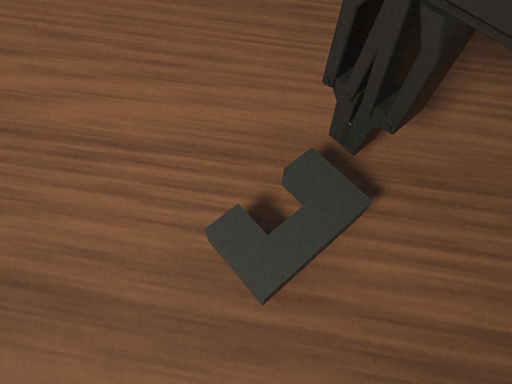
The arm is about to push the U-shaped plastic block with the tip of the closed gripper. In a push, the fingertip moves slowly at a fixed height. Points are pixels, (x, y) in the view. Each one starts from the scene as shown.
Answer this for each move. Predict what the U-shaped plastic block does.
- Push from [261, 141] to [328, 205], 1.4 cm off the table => It slides, and turns clockwise by about 40° (seen from above).
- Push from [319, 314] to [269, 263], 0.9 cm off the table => It slides, and turns clockwise by about 25° (seen from above).
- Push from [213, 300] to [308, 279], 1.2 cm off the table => It slides, and turns counterclockwise by about 25° (seen from above).
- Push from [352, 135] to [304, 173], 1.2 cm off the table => It slides, and turns counterclockwise by about 5° (seen from above).
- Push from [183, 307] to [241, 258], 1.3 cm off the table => It slides along with almost no turn.
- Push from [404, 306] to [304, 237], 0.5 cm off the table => It slides along with almost no turn.
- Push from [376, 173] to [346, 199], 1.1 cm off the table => It slides along with almost no turn.
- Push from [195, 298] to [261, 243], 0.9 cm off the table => It slides along with almost no turn.
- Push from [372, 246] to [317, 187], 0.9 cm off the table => It slides, and turns counterclockwise by about 40° (seen from above).
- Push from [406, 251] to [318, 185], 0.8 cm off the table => It slides, and turns counterclockwise by about 40° (seen from above).
